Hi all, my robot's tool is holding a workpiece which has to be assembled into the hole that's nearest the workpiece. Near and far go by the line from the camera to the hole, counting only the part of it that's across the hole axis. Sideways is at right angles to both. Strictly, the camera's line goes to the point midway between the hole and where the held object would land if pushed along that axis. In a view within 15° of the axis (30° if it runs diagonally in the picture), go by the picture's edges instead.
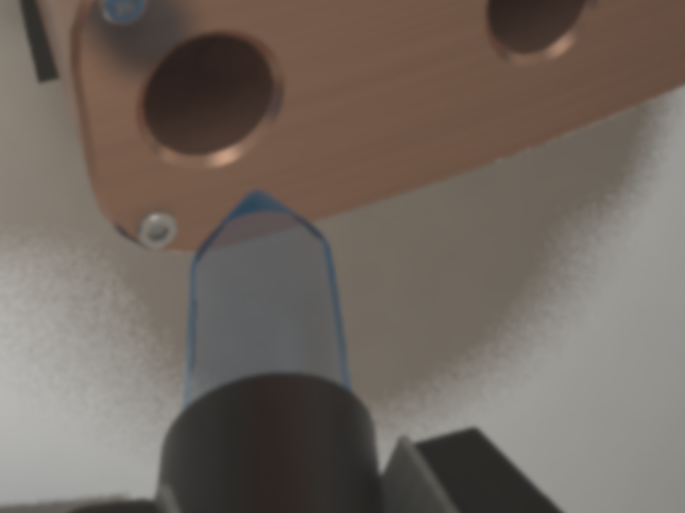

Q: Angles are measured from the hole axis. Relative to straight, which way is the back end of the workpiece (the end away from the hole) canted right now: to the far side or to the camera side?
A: Camera side
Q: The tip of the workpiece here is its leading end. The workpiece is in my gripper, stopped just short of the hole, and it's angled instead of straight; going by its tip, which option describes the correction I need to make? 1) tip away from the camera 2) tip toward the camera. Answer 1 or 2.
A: 2
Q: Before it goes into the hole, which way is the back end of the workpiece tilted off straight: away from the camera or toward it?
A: The back end is tilted 9° toward the camera.
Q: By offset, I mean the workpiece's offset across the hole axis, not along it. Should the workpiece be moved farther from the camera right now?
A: No
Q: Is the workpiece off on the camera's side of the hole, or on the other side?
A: the other side
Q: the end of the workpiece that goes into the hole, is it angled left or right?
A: right
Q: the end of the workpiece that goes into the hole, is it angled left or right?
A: right
